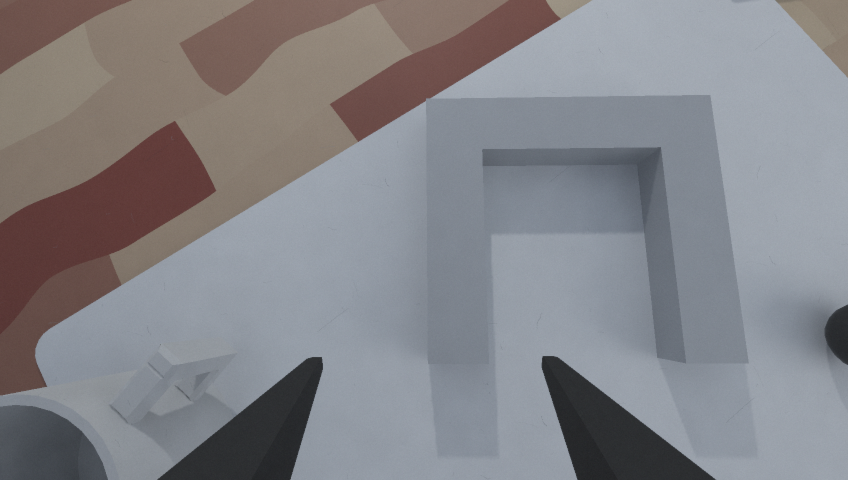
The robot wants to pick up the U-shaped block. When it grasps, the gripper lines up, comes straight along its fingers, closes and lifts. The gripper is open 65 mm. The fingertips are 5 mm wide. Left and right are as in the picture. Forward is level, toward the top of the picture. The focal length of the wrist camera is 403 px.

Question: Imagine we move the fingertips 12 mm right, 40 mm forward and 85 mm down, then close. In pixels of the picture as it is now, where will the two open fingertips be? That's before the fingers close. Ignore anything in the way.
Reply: (392, 263) and (517, 262)

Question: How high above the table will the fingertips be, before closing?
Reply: 14 mm

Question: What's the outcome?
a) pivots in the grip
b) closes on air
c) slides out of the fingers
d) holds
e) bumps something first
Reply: d

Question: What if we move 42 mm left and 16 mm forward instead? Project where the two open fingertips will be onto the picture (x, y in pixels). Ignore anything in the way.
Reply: (189, 309) and (401, 307)

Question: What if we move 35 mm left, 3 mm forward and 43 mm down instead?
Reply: (264, 341) and (424, 340)
